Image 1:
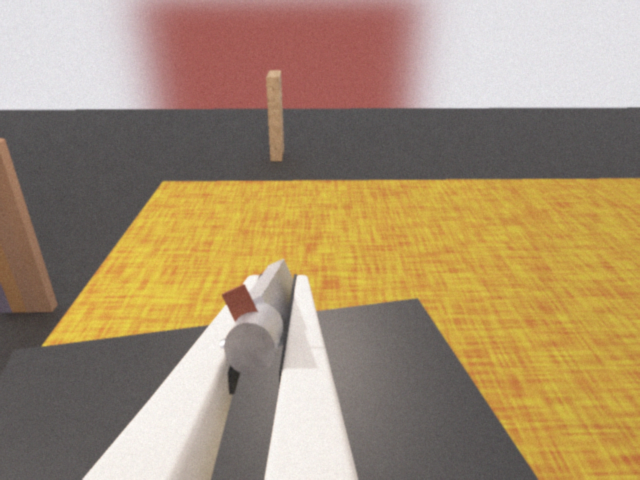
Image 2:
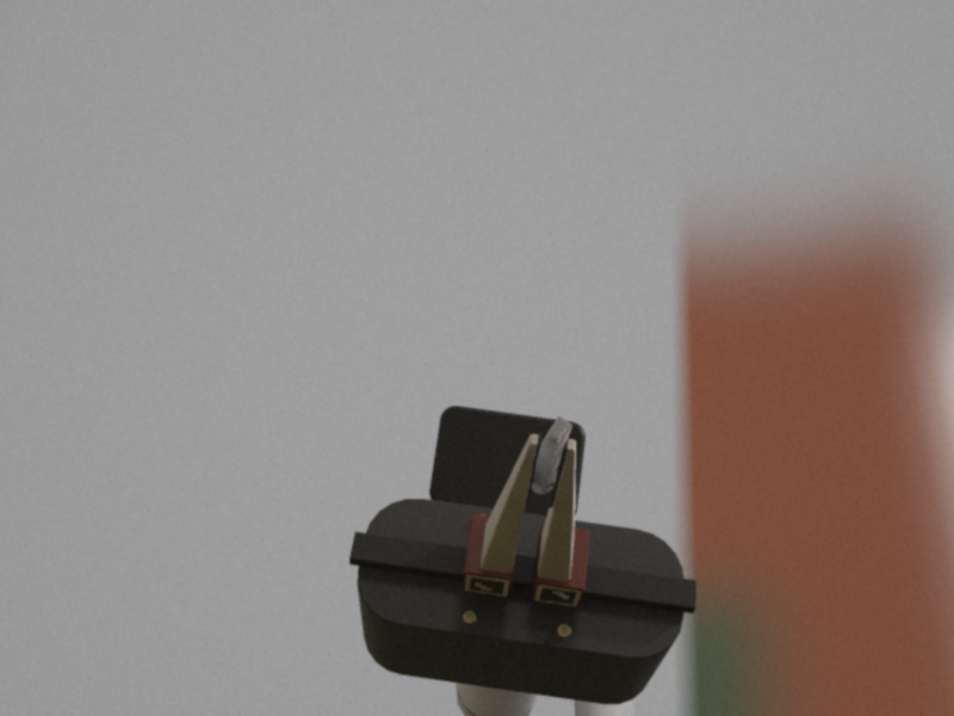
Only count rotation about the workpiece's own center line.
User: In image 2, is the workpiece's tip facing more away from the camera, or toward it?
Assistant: toward
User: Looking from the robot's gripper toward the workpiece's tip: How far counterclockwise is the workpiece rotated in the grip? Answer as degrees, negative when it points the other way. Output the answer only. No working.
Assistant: 24
